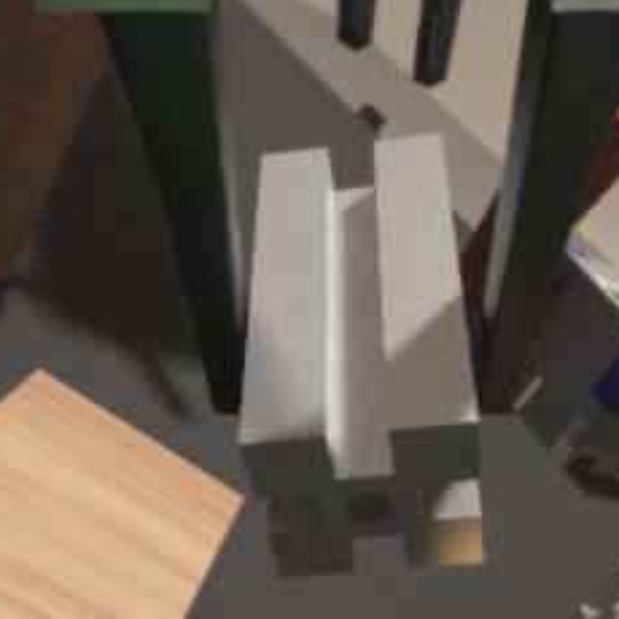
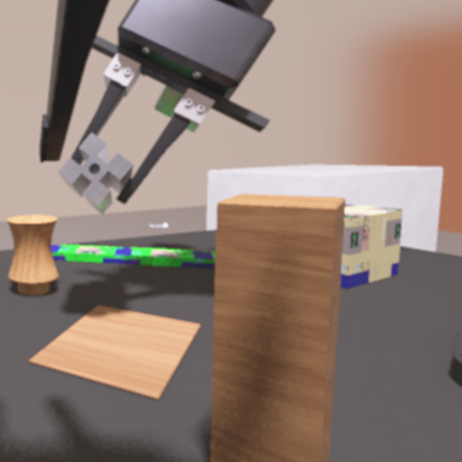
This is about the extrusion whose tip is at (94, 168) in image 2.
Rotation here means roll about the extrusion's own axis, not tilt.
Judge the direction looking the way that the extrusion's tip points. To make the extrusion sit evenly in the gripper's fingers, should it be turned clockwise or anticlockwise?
clockwise

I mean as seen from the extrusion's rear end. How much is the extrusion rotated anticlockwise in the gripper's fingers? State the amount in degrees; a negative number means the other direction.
8

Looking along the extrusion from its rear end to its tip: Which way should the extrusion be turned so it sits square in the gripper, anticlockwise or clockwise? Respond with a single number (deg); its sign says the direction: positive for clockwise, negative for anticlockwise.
8
